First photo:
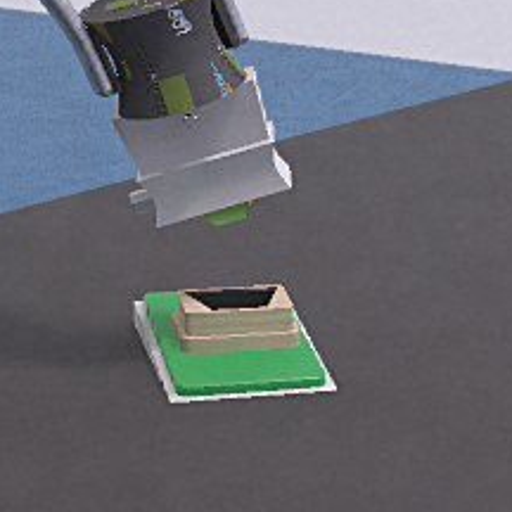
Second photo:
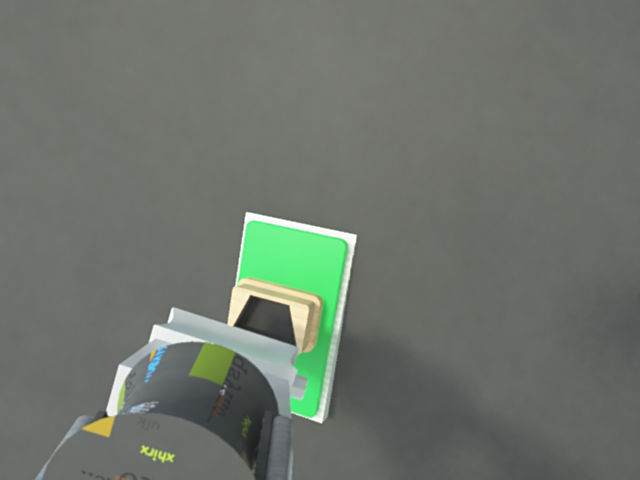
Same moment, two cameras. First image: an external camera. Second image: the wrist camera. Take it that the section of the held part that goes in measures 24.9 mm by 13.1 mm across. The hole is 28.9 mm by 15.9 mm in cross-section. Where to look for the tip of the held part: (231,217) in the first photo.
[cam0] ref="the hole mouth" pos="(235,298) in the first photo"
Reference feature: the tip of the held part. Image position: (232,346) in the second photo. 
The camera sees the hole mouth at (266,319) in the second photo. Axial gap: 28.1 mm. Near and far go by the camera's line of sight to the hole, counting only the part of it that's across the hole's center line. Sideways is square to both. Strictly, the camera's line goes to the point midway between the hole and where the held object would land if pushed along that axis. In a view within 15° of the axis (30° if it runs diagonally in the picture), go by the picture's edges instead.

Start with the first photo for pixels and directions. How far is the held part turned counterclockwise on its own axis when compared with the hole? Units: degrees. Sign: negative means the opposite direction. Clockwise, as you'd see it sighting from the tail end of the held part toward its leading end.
-9.4

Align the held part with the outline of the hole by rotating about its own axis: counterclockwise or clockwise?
counterclockwise

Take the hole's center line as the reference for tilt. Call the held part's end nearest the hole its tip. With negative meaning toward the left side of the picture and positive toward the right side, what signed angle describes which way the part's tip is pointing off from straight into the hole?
+18.7°

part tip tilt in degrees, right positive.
18.7

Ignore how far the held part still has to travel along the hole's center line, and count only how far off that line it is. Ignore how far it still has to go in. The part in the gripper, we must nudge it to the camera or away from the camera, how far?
To the camera, 2.4 mm.

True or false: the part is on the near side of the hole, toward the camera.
False

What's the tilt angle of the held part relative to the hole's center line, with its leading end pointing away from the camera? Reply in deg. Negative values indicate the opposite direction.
+1.4

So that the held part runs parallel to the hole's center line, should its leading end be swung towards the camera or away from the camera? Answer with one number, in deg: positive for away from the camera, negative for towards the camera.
-1.4

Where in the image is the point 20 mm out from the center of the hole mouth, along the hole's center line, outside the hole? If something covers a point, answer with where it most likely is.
(234,242)

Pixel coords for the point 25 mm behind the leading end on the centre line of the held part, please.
(204,147)

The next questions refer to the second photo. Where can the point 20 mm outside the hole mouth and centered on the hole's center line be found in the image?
(243,333)

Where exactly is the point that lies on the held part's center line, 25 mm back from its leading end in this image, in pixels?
(215,380)

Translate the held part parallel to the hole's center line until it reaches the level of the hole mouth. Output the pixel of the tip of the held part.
(265,325)

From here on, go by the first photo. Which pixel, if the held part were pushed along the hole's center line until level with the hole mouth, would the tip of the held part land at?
(233,296)
